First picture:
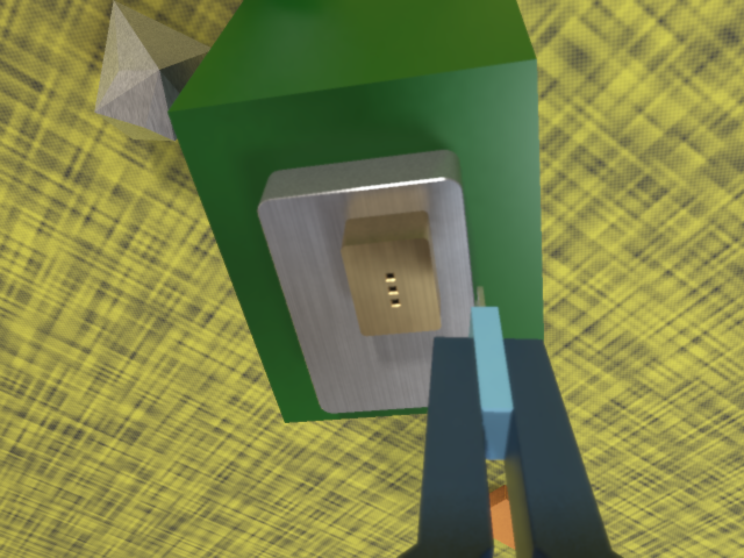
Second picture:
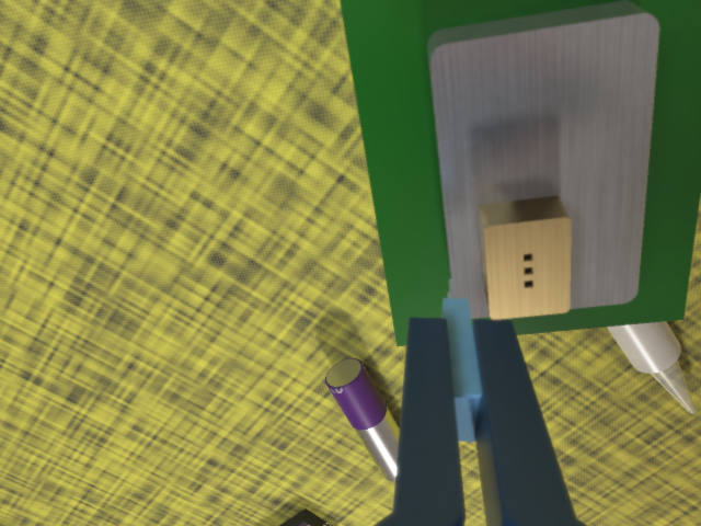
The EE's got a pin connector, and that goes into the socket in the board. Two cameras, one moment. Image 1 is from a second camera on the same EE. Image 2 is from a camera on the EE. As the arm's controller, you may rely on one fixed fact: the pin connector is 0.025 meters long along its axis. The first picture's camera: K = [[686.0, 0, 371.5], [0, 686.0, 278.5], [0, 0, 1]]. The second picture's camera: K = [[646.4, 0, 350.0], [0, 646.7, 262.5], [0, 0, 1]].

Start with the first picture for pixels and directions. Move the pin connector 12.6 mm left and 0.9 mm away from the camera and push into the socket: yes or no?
No. Swing the pin connector's rear end 3 degrees away from the camera, pivoting on its tip. Turn it 9 degrees counterclockwise, as seen from its rear end. Then make that move, and push it straight in.
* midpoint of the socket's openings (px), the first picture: [392, 290]
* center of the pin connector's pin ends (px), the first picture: [478, 302]
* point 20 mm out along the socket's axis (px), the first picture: [387, 387]
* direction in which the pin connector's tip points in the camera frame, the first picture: [0.06, -0.58, 0.81]
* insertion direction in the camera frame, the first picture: [0.06, -0.62, 0.78]
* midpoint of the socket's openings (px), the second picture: [528, 271]
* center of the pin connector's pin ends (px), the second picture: [450, 293]
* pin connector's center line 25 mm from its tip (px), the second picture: [464, 418]
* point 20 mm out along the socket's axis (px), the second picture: [555, 354]
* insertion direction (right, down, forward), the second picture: [0.05, -0.54, 0.84]
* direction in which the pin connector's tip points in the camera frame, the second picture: [0.06, -0.58, 0.81]
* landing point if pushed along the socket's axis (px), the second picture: [448, 278]
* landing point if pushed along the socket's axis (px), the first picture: [476, 283]
